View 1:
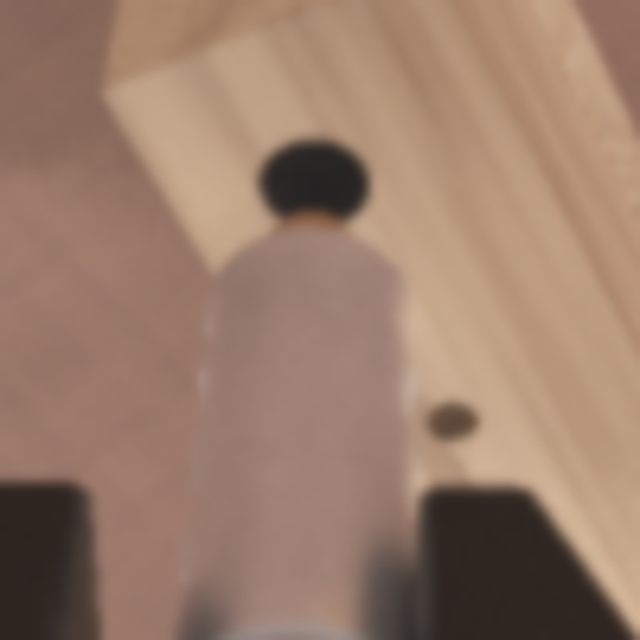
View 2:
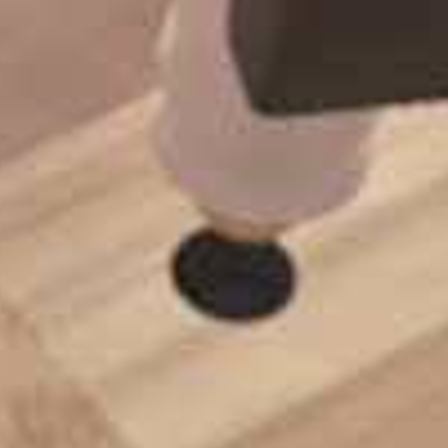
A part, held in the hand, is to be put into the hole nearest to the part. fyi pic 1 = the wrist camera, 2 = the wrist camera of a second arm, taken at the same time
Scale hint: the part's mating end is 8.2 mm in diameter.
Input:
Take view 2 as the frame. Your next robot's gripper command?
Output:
It's lined up and straight, so guide it straight in.
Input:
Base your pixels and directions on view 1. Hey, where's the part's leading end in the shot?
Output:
(311, 255)
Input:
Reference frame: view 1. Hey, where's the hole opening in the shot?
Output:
(314, 184)
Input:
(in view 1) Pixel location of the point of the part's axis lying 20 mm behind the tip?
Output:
(304, 447)
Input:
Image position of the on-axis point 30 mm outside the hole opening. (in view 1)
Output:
(304, 462)
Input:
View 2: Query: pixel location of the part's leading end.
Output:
(249, 196)
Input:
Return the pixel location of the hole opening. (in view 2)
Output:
(233, 272)
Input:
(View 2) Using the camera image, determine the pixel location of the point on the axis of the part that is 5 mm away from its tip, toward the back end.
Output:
(258, 149)
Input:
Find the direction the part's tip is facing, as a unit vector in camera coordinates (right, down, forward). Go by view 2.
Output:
[0.00, 0.65, 0.76]
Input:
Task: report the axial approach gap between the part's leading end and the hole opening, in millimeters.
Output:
8.7 mm
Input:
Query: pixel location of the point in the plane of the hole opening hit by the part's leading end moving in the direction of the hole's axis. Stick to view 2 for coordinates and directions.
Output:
(233, 272)
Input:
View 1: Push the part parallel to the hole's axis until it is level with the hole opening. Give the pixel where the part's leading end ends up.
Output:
(314, 184)
